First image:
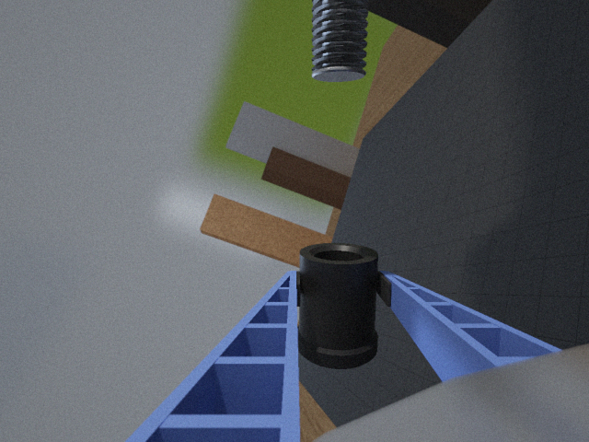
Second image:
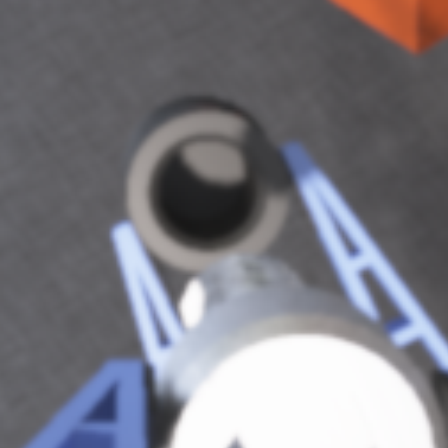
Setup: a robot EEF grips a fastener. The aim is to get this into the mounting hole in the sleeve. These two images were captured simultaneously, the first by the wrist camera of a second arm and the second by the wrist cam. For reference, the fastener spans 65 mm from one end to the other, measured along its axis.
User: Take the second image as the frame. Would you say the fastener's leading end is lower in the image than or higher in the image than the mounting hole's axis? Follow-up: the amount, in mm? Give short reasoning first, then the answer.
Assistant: Leading end at (246,314), mounting hole at (208,192)
Gap along the axis ≈ 68.0 mm
Pushed straight in, it lands at (218,244)
Its miss has a component of 51.9 px down in the image
Scale that way ≈ 4.83 px/mm
Offset = 51.9 / 4.83 = 10.7 mm
Answer: lower, 10.7 mm
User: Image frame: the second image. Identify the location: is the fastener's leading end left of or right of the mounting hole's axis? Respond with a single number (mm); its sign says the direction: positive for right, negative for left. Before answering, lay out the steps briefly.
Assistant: Leading end at (246,314), mounting hole at (208,192)
Gap along the axis ≈ 68.0 mm
Pushed straight in, it lands at (218,244)
Its miss has a component of 10.3 px right
Scale that way ≈ 4.87 px/mm
Offset = 10.3 / 4.87 = 2.1 mm
Answer: 2.1
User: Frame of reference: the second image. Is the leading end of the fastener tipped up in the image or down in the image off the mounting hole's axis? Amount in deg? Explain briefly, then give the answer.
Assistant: Leading end at (246,314)
50 mm back along its center line: (285,417)
If it were straight, that would be at (282,406)
The difference has a component of 11.0 px down in the image
At about 8.39 px/mm, that's 11.0 / 8.39 = 1.3 mm
Its tail end leans asin(1.3 / 50) = 1° that way, so its leading end points up in the image
Answer: up, 1°
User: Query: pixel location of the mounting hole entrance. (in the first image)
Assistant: (338,252)
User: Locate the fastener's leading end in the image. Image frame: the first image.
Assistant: (338,77)
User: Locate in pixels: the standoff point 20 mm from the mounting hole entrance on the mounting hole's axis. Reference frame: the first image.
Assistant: (339,205)
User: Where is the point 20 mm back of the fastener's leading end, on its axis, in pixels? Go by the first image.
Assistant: (339,15)
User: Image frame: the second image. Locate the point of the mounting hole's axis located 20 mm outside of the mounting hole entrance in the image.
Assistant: (213,205)
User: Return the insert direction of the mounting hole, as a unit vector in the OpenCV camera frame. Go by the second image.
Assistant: [0.00, -0.11, 0.99]
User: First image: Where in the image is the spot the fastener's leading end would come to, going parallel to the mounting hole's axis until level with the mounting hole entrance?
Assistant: (334,259)
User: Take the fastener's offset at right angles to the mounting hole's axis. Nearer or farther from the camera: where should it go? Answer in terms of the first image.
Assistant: farther
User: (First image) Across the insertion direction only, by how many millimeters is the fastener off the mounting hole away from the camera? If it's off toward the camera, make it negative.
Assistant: -10.9 mm
